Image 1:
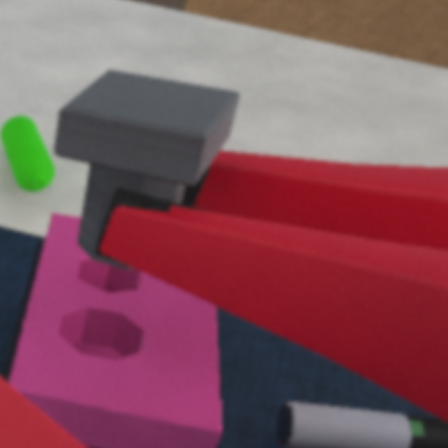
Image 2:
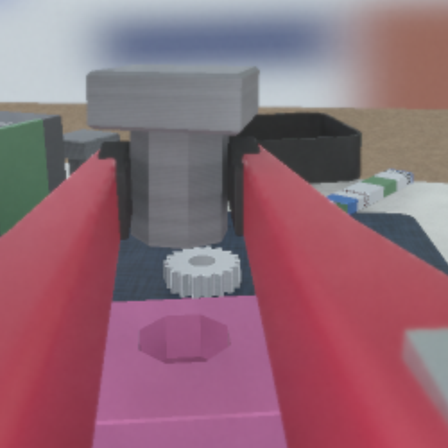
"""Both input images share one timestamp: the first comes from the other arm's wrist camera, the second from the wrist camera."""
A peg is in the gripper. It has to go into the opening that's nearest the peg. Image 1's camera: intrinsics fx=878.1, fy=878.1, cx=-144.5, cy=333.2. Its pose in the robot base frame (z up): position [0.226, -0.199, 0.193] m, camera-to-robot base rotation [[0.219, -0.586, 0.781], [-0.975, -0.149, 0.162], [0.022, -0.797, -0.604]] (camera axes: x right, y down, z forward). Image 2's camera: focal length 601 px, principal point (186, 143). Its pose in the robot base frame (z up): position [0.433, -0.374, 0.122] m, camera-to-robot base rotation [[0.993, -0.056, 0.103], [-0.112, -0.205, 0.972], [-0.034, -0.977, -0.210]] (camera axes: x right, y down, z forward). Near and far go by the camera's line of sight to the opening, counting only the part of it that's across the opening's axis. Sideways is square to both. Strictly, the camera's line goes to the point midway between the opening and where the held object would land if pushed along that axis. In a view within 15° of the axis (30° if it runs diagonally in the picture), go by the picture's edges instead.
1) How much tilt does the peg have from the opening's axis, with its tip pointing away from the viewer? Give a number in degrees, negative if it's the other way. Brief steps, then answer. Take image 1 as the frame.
If it were straight, the peg would be seen about 60° from end-on
It's seen about 63° from end-on
Its tail end leans 63 - 60 = 3° away from the viewer, so its tip points toward the viewer
So: -3
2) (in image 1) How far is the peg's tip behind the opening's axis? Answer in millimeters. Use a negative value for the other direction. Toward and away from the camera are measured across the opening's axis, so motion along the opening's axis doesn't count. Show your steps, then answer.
Image 1: tip at (123, 247), opening at (101, 332)
Image 2: tip at (179, 232), opening at (184, 337)
Let g be the gap along the axis, d the offset away from image 1's camera, and s the offset to the right in image 1
s ≈ 0.2 mm
In image 1 it looks 24.4 mm out along the axis: 0.82 g + 0.57 d = 24.4
In image 2 it looks -0.1 mm across the axis (right is positive): 1.0 d - 0.04 s = -0.1
Solving: g = 29.8 mm, d = -0.1 mm
So: -0.1
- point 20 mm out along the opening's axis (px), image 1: (115, 276)
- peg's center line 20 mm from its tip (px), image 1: (136, 180)
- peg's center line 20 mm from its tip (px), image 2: (180, 156)
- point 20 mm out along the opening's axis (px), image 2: (181, 267)
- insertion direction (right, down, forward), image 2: [0.03, 0.98, 0.21]
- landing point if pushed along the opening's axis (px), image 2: (183, 337)
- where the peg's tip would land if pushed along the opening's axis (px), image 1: (102, 333)
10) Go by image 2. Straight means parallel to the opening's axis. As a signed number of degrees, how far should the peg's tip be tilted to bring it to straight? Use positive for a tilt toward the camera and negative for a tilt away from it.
-2°
